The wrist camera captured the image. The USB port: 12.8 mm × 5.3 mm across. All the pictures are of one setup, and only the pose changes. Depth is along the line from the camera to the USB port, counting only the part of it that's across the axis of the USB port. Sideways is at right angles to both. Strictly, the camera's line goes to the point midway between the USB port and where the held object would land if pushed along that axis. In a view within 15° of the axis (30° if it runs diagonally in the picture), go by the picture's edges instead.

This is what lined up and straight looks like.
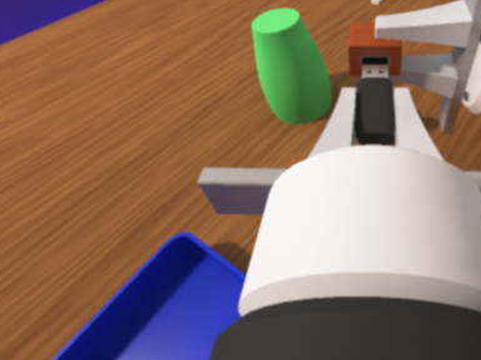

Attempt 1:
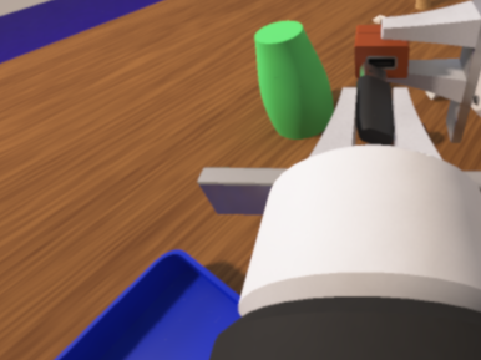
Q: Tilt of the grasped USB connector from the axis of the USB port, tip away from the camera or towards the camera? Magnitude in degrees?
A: Towards, 3°
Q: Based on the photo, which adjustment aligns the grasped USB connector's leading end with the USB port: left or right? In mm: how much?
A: Right, 4.1 mm
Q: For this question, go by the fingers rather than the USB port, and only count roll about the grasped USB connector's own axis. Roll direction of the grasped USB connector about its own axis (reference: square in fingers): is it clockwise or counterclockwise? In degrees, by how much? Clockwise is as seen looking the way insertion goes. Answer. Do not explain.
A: Clockwise, 28°

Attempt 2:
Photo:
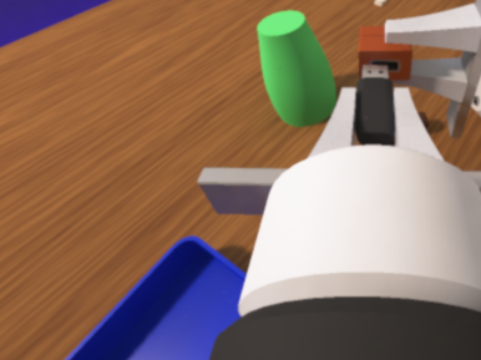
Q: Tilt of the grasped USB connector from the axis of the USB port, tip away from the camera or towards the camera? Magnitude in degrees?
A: 0°
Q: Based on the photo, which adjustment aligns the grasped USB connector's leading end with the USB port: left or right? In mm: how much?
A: Right, 4.8 mm
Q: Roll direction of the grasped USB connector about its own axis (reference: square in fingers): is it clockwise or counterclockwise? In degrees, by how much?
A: Clockwise, 2°

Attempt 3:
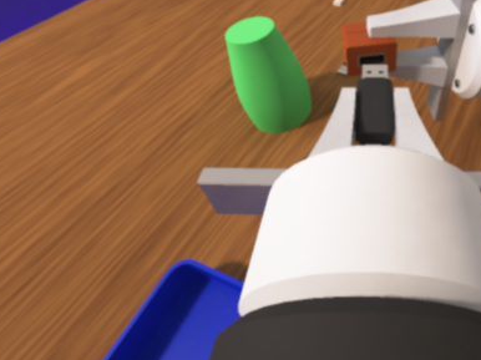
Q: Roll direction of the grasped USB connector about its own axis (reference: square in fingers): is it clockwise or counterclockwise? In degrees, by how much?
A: 0°

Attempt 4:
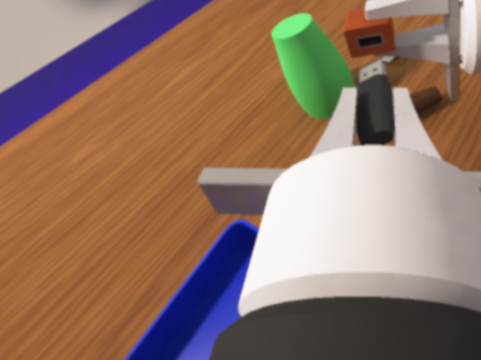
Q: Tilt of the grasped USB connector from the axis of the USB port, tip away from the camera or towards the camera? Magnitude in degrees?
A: Towards, 1°
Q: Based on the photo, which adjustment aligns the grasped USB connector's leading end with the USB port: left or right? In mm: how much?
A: Left, 1.4 mm
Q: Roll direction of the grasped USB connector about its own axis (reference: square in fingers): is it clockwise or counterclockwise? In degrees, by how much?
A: Counterclockwise, 32°

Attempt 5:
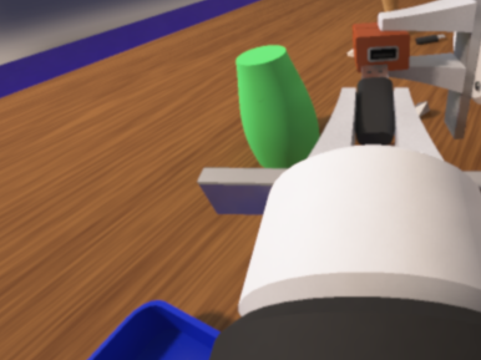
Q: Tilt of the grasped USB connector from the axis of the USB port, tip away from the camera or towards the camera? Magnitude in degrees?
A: Towards, 11°
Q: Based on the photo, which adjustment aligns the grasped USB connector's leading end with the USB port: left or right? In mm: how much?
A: Right, 6.1 mm
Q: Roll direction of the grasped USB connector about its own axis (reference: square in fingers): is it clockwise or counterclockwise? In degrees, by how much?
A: Counterclockwise, 5°

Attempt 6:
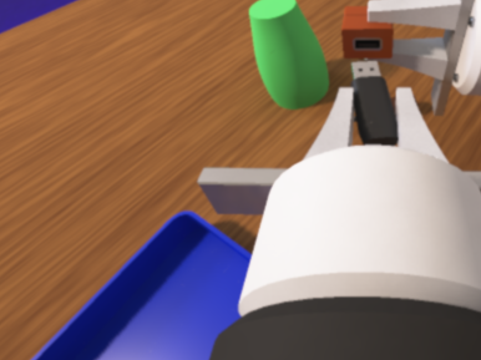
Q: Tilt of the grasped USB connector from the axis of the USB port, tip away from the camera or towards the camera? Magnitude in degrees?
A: Towards, 5°
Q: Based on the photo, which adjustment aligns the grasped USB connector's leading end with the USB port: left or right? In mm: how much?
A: Right, 1.4 mm
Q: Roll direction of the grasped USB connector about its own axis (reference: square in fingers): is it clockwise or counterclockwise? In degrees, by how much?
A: Clockwise, 5°

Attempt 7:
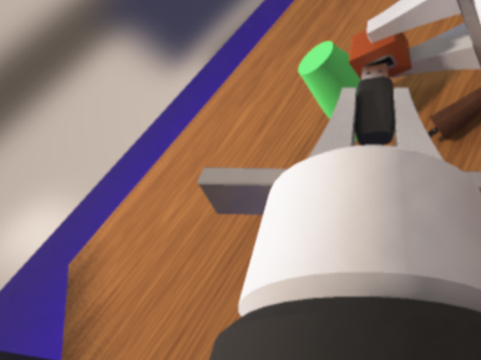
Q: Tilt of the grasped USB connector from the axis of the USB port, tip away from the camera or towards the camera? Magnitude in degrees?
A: 0°
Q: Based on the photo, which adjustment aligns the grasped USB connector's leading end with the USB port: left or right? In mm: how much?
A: Right, 2.4 mm
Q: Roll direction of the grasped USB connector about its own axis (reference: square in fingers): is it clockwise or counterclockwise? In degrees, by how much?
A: Counterclockwise, 12°
